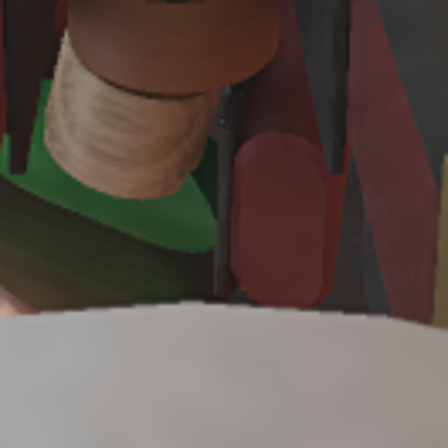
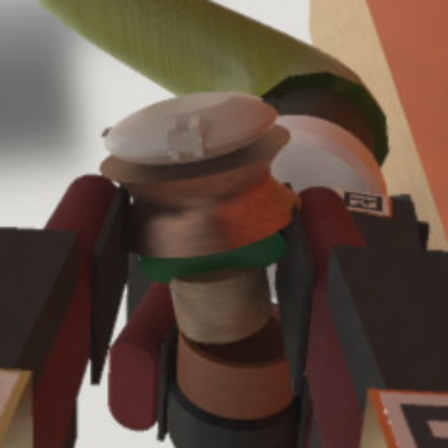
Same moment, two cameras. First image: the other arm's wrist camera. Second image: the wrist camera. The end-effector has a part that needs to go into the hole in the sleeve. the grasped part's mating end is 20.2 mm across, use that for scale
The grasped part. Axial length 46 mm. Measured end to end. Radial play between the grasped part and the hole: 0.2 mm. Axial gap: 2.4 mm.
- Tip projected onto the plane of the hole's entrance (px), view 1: [146, 30]
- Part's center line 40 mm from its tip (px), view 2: [192, 133]
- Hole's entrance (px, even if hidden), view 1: [173, 30]
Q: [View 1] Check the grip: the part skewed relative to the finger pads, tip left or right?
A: Right
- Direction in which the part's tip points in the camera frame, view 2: [0.17, 0.97, 0.18]
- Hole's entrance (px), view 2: [240, 329]
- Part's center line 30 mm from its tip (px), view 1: [92, 250]
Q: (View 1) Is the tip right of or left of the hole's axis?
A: Left
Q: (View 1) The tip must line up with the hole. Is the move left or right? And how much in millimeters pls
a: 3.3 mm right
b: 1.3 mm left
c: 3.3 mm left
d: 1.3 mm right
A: a
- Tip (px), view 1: [146, 48]
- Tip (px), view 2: [225, 316]
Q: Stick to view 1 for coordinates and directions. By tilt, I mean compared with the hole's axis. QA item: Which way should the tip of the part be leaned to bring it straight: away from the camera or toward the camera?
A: The tip should be leaned 2° away from the camera.
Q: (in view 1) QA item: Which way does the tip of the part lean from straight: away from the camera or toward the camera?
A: The tip leans 2° toward the camera.
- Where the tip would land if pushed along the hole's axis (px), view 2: [224, 326]
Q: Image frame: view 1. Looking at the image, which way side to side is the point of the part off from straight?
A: Right
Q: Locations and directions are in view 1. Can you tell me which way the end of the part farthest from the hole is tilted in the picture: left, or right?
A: Left
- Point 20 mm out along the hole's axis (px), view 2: [247, 240]
